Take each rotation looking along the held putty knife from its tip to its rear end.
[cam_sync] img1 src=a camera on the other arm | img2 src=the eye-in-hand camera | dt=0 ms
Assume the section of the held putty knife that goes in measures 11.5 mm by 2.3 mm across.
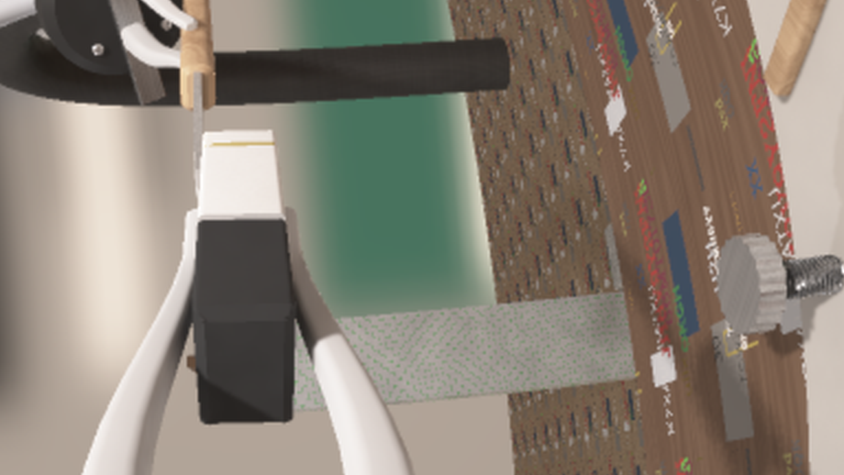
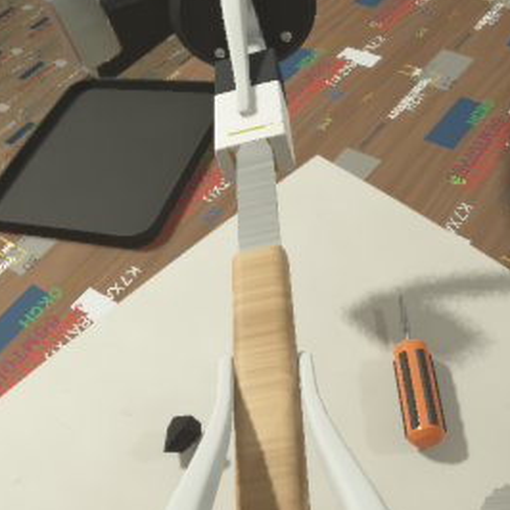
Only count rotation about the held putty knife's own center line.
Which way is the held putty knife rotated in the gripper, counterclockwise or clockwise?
clockwise
